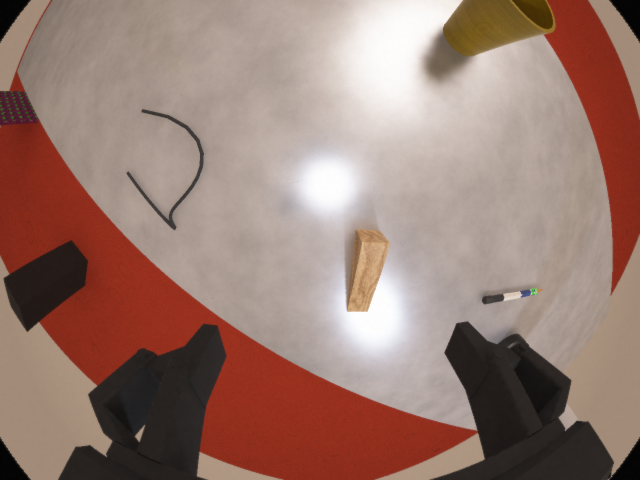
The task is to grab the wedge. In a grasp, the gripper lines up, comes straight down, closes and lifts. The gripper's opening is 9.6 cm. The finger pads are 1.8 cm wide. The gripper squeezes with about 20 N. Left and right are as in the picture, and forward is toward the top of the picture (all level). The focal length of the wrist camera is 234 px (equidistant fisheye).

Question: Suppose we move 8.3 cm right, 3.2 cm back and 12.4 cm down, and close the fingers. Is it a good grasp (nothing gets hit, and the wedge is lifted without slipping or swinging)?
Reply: No

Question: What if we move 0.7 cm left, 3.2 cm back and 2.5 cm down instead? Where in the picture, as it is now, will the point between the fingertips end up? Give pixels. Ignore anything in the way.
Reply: (321, 356)

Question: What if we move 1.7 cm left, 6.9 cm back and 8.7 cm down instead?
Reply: (309, 332)

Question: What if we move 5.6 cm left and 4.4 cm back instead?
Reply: (229, 398)

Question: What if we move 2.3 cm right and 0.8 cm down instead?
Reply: (392, 332)
